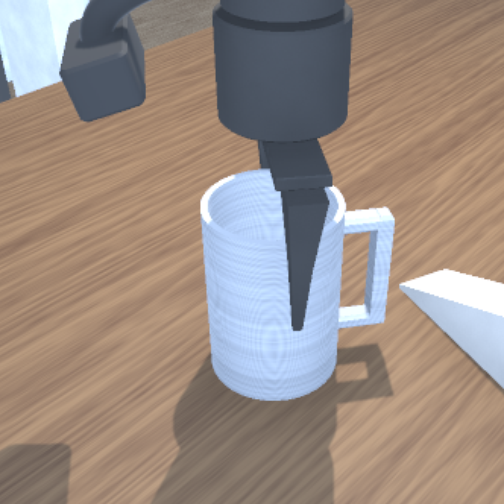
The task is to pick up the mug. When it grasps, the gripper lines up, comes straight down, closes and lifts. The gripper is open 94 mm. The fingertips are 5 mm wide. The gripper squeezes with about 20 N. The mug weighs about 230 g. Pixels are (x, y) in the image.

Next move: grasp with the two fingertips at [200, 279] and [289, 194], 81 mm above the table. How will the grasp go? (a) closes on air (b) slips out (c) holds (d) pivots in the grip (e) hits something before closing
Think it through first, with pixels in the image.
Way in: clear.
The fingers overlap it by 23 mm from their tips.
Width at the pads: 68 mm
Once gripped, the pads press on it about 20° from head-on.
Weight: about 230 g
Center of mass: [284, 293], 20 mm horizontally from the middle of where it's gripped
The pads can hold that.
Answer: c
